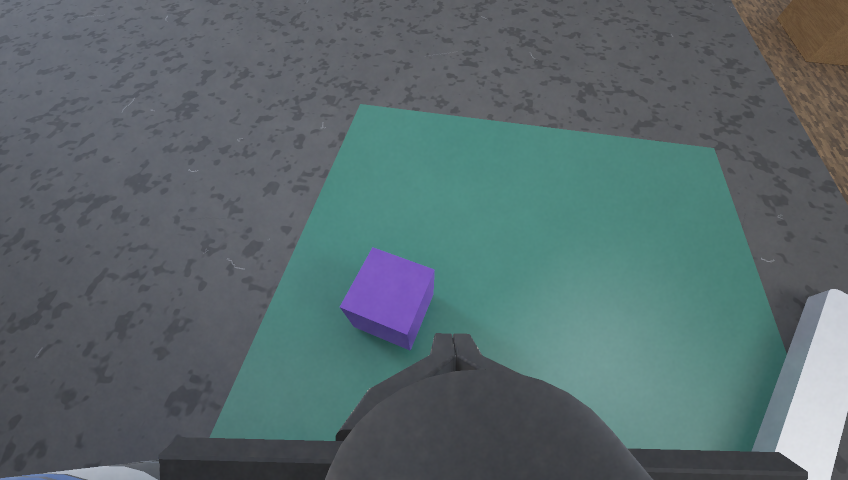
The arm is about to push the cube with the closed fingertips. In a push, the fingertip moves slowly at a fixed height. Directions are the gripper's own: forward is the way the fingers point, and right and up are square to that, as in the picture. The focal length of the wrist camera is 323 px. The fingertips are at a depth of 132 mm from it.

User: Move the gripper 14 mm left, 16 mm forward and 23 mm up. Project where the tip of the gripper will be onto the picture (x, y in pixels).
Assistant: [420, 286]

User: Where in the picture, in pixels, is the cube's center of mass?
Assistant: [391, 300]

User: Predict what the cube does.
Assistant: It slides, and turns counterclockwise by about 20° (seen from above).

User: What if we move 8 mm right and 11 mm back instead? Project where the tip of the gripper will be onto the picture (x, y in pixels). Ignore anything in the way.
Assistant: [476, 363]
